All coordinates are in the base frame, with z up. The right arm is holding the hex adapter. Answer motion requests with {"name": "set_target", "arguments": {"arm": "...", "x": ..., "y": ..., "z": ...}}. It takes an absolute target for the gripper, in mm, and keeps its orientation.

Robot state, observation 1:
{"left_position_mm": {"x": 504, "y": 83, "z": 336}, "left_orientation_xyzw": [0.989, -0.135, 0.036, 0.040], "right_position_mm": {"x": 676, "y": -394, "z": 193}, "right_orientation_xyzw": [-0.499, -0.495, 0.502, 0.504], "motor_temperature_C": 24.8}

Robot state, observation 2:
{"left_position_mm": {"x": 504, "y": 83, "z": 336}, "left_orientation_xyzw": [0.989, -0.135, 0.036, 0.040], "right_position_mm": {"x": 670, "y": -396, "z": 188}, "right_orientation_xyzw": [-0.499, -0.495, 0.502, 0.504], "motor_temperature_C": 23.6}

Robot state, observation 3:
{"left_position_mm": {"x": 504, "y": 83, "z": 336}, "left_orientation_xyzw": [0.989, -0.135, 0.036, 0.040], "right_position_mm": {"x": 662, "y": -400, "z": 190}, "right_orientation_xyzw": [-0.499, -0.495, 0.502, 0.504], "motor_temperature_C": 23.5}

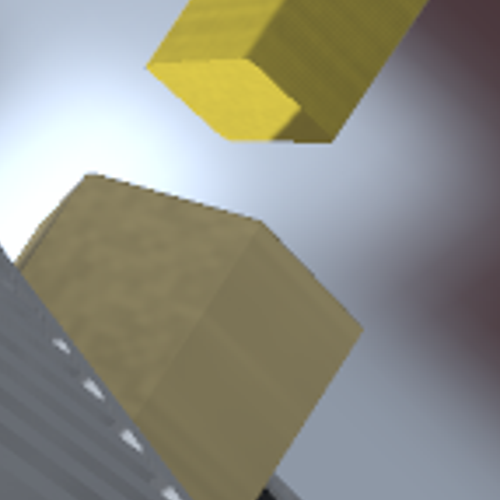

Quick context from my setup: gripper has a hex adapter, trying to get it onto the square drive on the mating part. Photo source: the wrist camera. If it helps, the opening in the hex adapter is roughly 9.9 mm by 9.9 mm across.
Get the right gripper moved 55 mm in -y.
{"name": "set_target", "arguments": {"arm": "right", "x": 662, "y": -455, "z": 190}}
